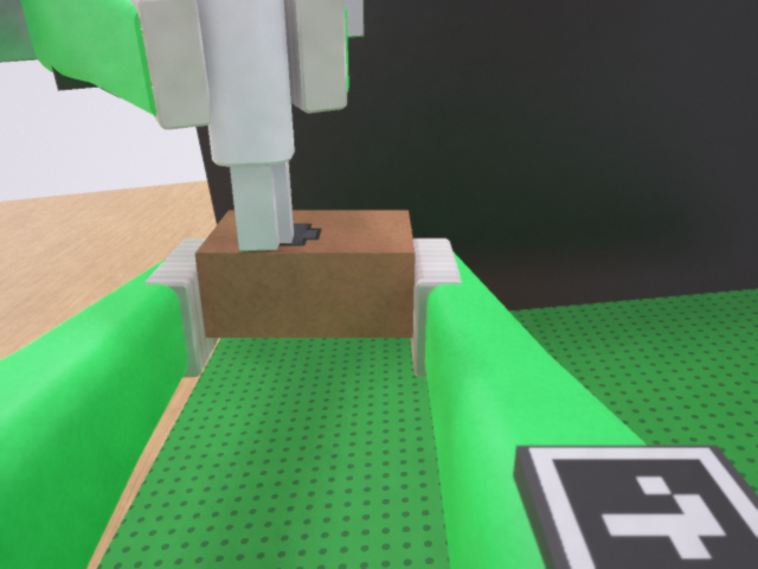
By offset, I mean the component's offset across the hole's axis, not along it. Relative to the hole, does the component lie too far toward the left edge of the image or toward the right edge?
It lies too far toward the left edge.
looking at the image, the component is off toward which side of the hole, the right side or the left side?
the left side
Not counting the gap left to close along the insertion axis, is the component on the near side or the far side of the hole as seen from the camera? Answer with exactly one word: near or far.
near
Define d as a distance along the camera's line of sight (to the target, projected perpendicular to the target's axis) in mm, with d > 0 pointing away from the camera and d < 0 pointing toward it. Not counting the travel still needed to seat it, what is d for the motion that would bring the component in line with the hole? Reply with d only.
4
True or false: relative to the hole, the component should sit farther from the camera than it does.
True
